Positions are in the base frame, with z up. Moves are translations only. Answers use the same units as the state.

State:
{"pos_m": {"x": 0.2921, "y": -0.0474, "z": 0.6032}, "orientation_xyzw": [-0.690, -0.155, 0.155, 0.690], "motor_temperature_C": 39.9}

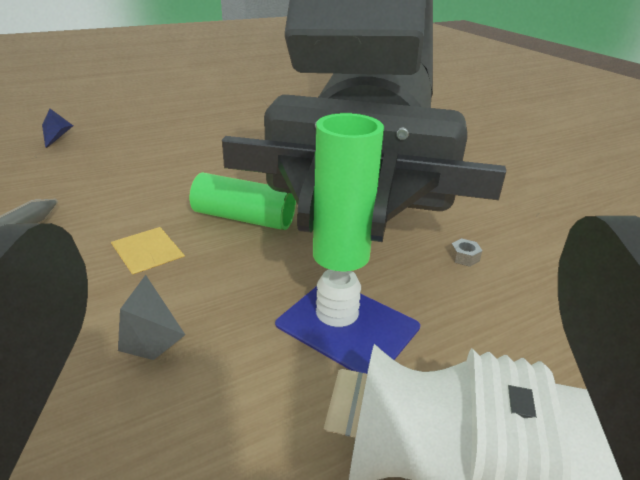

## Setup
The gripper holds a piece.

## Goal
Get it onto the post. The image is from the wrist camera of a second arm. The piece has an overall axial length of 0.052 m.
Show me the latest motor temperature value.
39.9 C

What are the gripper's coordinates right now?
{"x": 0.2921, "y": -0.0474, "z": 0.6032}

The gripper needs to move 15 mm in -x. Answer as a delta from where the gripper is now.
{"x": -0.0150, "y": 0.0000, "z": 0.0000}
